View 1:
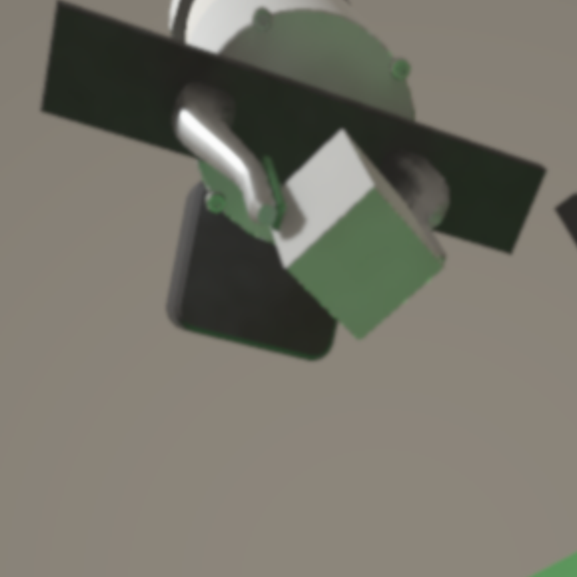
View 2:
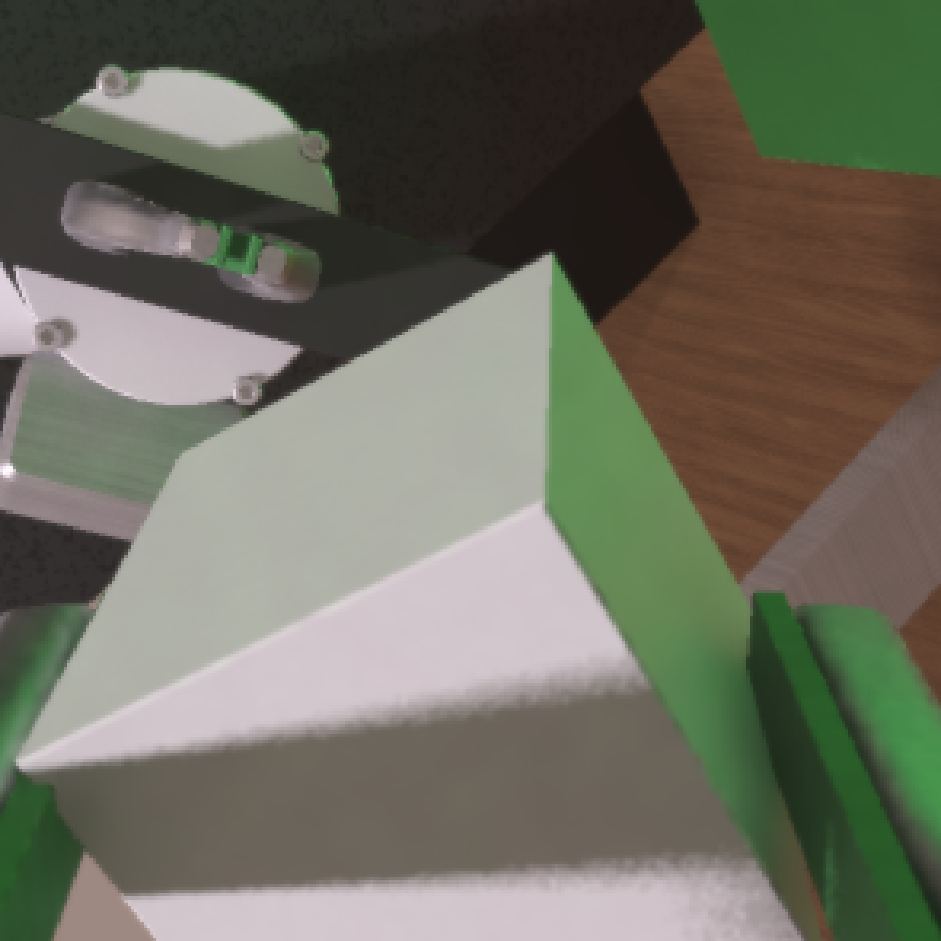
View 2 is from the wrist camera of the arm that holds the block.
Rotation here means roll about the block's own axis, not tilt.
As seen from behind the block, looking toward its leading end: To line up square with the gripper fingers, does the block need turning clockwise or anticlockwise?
Clockwise
